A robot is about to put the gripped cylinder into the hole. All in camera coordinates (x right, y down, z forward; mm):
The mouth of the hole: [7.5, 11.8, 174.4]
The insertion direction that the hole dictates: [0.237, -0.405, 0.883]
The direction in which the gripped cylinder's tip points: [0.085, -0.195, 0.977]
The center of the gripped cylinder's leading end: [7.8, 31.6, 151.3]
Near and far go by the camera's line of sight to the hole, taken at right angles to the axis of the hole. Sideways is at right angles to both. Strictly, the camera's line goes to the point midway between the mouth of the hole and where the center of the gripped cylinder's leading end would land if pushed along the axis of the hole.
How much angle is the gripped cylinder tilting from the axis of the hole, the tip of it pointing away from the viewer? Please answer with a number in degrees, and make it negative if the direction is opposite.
15

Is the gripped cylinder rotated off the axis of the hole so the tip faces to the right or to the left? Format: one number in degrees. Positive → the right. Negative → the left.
-4

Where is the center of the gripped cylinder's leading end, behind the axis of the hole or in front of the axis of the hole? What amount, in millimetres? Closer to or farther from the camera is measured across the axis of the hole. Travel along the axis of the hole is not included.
6 mm behind

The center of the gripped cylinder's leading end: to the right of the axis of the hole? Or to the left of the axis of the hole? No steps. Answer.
right
